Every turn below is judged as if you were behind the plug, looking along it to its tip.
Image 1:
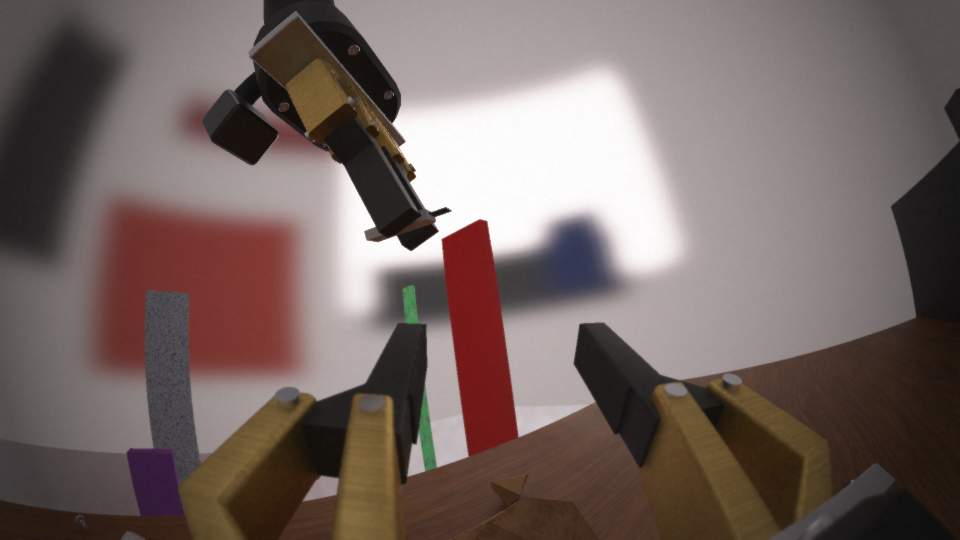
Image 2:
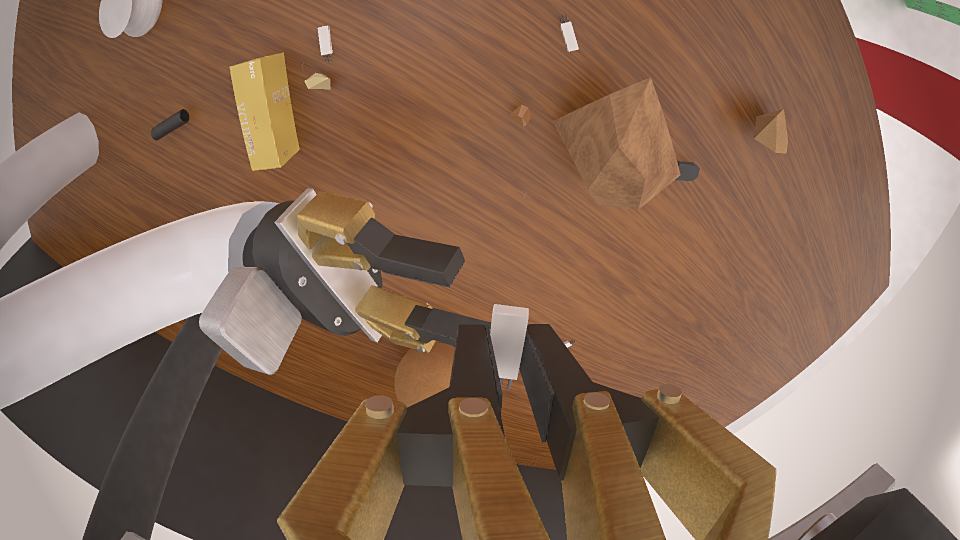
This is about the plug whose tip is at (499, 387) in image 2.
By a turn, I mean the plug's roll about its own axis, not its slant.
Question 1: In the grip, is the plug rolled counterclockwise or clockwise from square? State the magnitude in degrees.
Clockwise, 11°
